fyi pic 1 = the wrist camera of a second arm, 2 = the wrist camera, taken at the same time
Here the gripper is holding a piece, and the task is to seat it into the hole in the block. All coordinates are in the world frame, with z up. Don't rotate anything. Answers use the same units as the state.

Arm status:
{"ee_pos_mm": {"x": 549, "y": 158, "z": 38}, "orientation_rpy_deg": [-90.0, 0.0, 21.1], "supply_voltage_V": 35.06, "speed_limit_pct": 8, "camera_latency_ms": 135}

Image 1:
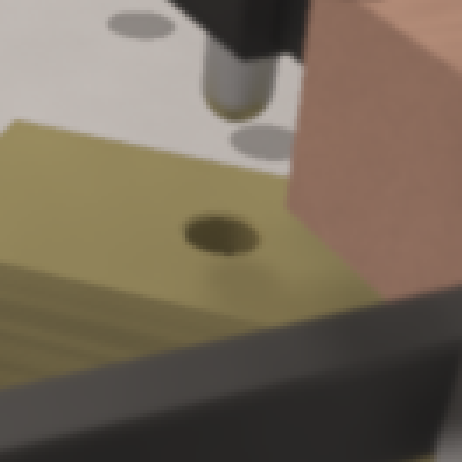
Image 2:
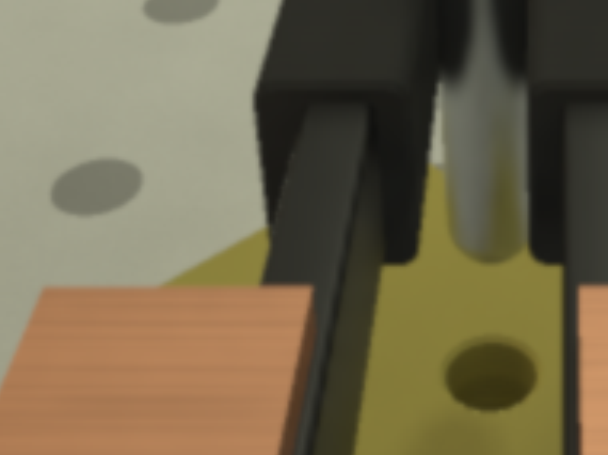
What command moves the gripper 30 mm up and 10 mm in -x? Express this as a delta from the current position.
{"x": -10, "y": 0, "z": 30}
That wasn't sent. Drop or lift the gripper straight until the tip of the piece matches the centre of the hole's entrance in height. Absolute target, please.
{"x": 549, "y": 158, "z": 24}
